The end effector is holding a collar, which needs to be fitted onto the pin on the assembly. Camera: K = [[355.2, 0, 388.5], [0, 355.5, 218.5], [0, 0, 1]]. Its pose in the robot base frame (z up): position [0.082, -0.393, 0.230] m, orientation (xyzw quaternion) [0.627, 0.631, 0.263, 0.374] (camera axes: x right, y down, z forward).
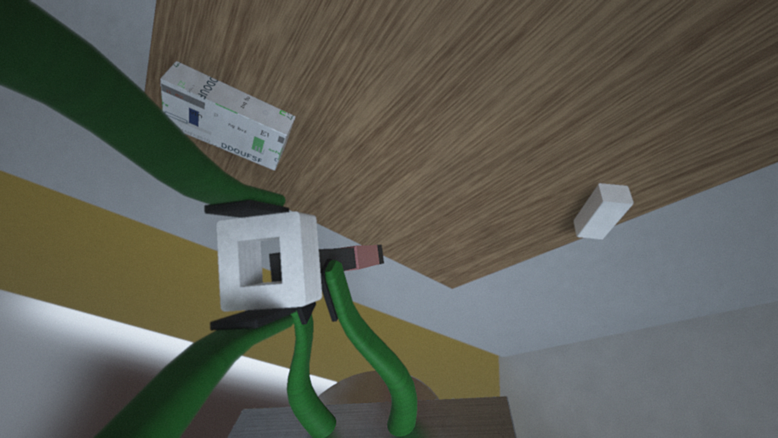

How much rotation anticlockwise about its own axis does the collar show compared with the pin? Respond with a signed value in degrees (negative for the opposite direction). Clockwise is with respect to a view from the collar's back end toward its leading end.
-2
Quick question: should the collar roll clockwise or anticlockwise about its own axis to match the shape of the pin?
anticlockwise
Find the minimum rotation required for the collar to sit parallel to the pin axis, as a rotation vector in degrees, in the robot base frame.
[0, 0, 0]
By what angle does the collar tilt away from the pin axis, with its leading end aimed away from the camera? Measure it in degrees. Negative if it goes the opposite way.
0
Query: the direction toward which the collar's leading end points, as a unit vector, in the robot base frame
[0.84, 0.06, -0.54]
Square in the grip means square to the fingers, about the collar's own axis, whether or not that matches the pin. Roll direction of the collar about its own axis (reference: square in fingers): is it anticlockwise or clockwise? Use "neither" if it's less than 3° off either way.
neither
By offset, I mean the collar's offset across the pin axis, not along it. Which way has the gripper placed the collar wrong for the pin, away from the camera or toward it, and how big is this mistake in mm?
Toward the camera, 0.7 mm.
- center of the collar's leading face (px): x=280, y=260
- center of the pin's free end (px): x=283, y=267
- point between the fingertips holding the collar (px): x=273, y=260
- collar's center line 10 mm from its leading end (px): x=260, y=262
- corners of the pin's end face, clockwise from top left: x=269, y=255, x=294, y=252, x=297, y=279, x=272, y=282
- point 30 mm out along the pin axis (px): x=208, y=277
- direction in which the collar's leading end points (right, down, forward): [0.20, 0.07, 0.98]
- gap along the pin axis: 2.6 mm
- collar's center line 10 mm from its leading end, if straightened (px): x=260, y=262
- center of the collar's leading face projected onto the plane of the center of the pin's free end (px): x=285, y=259
